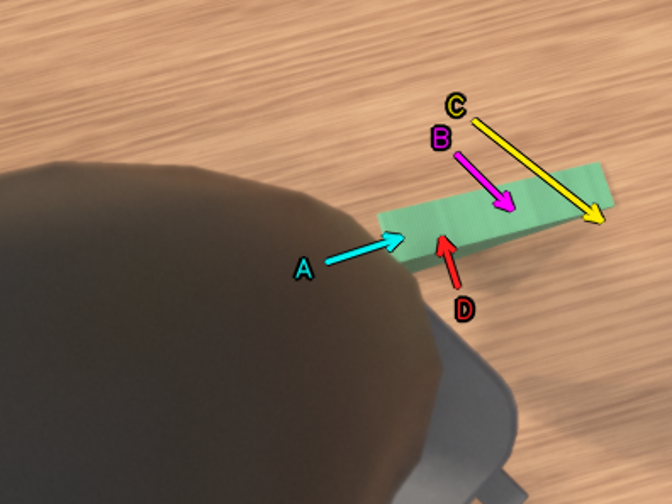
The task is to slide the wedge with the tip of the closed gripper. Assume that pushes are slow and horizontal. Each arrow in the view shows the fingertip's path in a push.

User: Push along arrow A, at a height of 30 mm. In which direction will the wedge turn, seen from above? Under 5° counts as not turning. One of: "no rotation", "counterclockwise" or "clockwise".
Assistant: no rotation
